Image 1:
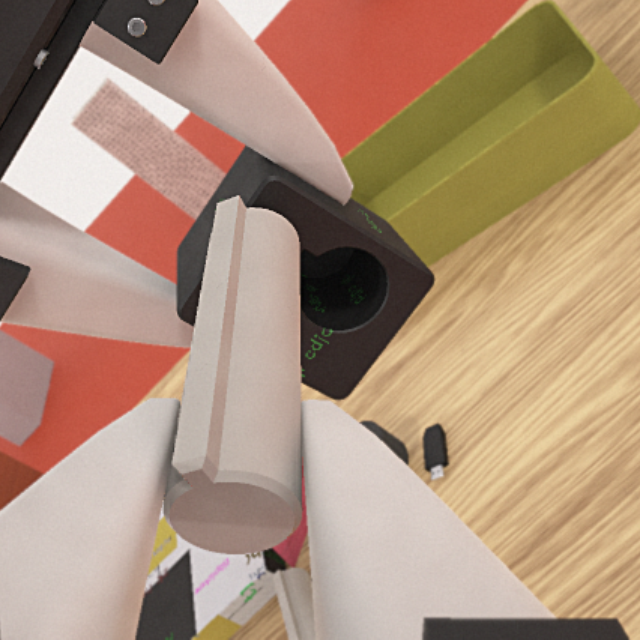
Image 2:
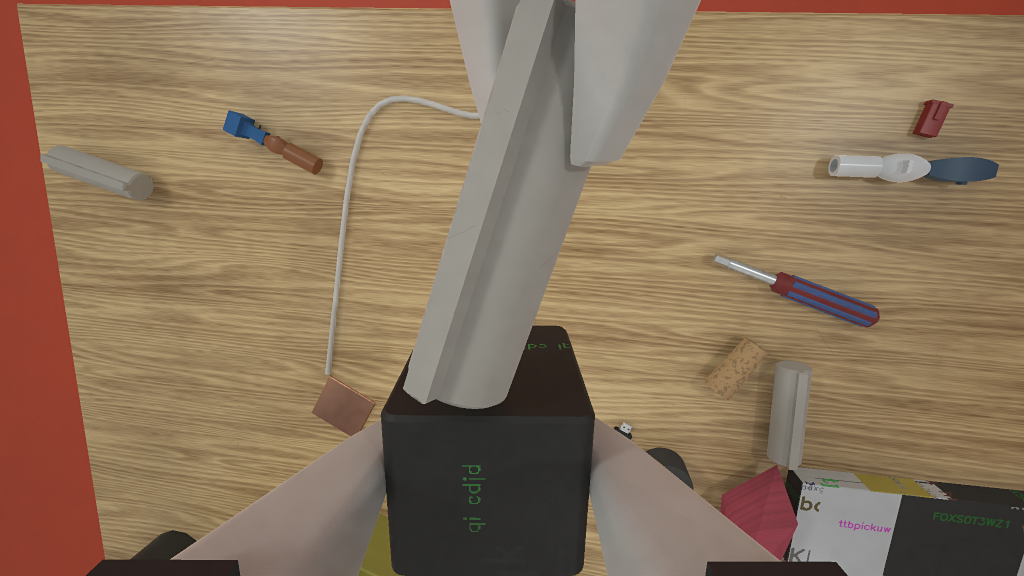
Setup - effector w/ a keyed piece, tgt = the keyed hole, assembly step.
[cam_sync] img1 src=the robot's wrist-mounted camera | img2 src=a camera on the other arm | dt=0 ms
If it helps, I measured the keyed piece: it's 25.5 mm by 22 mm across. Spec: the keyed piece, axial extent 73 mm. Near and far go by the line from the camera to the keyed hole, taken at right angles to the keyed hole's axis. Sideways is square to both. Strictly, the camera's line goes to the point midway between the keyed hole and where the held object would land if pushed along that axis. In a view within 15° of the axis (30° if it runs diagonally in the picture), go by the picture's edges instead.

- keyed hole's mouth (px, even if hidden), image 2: (471, 349)
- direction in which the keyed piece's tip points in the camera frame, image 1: [0.01, -0.56, 0.83]
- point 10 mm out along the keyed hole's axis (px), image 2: (471, 316)
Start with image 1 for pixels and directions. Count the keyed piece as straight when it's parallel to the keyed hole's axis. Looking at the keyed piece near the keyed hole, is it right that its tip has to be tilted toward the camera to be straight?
No
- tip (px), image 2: (457, 382)
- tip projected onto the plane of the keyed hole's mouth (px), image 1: (252, 234)
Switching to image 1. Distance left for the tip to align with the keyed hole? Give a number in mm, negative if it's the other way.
-15.8
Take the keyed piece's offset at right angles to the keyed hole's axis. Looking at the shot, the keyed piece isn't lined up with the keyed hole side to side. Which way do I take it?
Right
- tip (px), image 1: (254, 242)
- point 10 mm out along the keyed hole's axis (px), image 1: (352, 307)
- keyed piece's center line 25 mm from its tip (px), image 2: (493, 275)
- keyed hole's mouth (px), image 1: (343, 290)
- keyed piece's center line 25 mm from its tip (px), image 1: (249, 311)
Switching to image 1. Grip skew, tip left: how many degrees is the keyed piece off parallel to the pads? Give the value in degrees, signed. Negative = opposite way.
-1
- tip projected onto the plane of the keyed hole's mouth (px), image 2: (457, 404)
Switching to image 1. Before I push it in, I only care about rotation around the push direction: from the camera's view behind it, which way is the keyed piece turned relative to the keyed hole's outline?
Clockwise
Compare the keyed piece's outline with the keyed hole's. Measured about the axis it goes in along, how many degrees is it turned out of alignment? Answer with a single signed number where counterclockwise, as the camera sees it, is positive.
-31 degrees
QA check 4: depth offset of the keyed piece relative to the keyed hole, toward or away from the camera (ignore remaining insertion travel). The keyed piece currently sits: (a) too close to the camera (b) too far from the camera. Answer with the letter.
a
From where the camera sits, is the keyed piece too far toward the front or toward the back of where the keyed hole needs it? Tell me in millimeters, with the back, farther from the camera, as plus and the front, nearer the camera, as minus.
-25.2 mm
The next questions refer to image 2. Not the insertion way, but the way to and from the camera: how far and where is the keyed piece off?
29.5 mm too close to the camera
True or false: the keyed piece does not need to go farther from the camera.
False
